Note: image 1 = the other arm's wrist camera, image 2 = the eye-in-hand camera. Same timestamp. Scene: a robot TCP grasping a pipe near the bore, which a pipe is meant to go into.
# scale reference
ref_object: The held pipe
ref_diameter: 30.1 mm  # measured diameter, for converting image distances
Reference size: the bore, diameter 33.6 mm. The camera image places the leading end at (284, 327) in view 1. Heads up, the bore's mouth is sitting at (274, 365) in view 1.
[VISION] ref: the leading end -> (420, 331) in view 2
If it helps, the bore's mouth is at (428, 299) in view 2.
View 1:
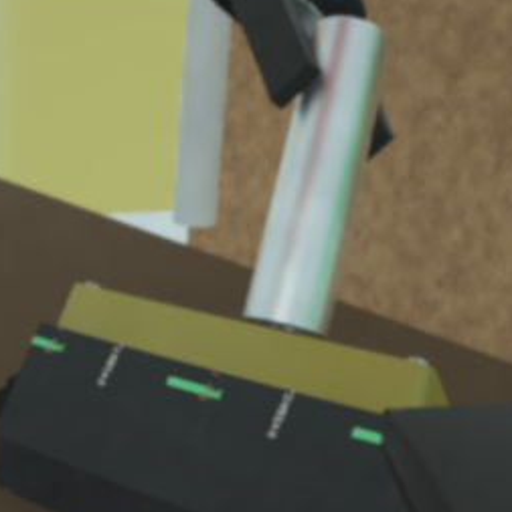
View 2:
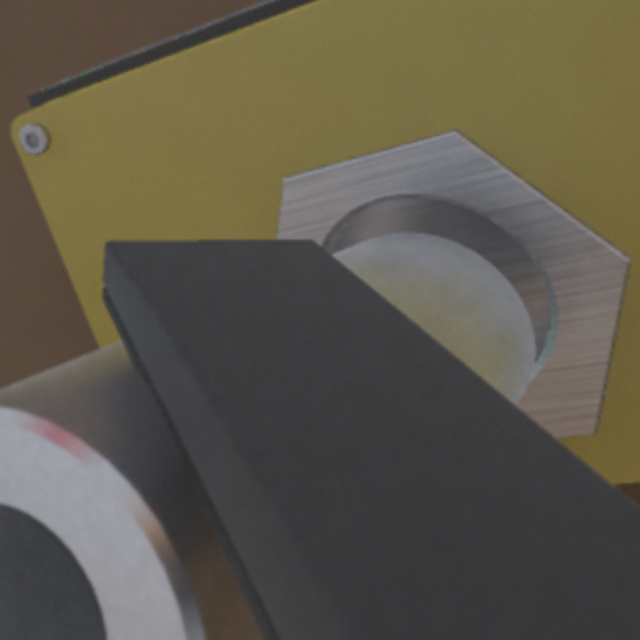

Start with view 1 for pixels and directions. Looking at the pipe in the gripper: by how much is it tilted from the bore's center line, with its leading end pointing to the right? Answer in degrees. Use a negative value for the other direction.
5

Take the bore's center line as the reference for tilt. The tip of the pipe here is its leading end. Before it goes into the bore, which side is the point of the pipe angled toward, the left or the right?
It's angled toward the right.

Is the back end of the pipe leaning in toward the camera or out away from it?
toward

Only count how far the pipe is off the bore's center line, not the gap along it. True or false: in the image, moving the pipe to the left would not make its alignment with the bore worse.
False

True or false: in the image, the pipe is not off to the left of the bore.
False

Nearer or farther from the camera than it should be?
farther

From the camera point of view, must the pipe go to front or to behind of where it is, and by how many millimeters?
To front, 0.9 mm

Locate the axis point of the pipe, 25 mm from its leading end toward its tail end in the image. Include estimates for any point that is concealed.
(301, 259)

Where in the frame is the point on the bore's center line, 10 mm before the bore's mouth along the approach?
(284, 339)

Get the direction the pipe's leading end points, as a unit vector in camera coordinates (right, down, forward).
[-0.25, 0.96, -0.15]

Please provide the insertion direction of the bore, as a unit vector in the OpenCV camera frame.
[-0.35, 0.89, -0.29]

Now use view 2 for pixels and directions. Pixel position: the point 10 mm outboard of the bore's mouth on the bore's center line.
(415, 321)

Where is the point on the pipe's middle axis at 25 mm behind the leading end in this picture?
(370, 365)

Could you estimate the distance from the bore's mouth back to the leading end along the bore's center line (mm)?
14.2

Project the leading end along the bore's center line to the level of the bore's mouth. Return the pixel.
(439, 299)

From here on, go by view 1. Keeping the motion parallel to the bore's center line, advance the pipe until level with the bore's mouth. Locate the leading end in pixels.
(271, 364)

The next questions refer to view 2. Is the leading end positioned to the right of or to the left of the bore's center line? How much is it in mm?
1.3 mm right

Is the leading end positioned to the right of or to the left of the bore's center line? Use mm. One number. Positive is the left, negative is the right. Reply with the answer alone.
-1.3
